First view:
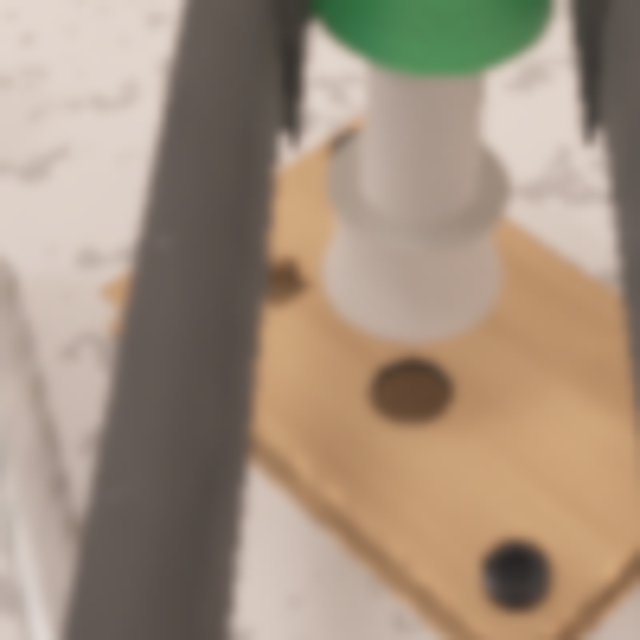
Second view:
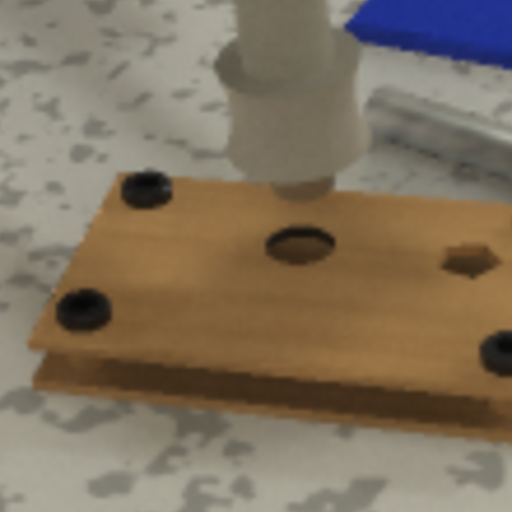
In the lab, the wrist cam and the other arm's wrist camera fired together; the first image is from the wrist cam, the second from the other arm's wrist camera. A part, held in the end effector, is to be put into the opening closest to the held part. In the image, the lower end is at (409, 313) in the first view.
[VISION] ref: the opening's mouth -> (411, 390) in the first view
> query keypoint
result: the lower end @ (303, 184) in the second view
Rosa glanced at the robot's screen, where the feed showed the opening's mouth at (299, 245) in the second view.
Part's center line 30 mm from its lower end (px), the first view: (426, 80)
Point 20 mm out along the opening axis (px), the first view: (407, 250)
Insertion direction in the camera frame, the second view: [0.08, 0.86, 0.51]
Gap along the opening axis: 0.010 m
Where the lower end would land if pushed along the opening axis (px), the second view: (306, 250)
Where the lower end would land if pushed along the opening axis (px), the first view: (411, 378)
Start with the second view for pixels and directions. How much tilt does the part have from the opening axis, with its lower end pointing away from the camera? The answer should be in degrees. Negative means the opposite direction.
+2.0
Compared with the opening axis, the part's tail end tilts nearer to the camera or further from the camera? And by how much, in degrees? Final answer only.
Nearer, 2.0 deg
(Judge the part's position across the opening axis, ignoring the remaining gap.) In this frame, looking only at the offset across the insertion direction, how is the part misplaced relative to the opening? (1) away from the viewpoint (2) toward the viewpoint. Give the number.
2
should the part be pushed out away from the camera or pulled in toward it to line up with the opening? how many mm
pushed out away from the camera, 1 mm
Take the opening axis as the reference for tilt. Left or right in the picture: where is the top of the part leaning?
Left
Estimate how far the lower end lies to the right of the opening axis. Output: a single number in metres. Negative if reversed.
+0.001
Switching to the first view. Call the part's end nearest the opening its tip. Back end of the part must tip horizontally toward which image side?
Left
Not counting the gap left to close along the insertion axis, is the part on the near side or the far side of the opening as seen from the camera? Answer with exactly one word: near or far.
far
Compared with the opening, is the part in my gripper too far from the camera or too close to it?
It's too far from the camera.
